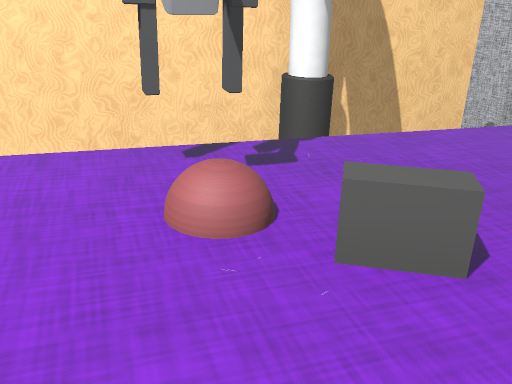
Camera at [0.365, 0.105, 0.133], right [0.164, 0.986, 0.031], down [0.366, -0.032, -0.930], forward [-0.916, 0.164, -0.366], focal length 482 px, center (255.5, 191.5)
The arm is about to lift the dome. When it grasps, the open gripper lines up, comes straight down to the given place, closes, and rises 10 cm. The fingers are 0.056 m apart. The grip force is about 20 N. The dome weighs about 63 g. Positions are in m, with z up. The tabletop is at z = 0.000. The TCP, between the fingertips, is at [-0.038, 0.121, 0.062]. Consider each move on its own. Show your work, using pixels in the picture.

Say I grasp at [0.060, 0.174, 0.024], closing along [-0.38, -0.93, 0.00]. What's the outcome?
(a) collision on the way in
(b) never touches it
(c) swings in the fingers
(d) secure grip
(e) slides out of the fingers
Open fingertips: [236, 168] and [317, 177]
Their height above the table: 0.024 m
Way in: a finger hits the dome at [228, 159].
Answer: a

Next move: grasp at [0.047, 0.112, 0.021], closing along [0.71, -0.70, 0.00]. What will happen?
Open fingertips: [154, 184] and [210, 164]
Their height above the table: 0.021 m
Way in: clear.
The fingers overlap it by 0.009 m from their tips.
They meet a corner or a slope.
That's too steep for friction to hold.
Answer: It slips out as the fingers close.

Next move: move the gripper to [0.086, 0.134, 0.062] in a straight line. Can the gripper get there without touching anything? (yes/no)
Path of the gripper's tip: [192, 92] to [221, 128]
Height above the table: 0.062 m to 0.062 m
Nothing is in the way.
Answer: yes
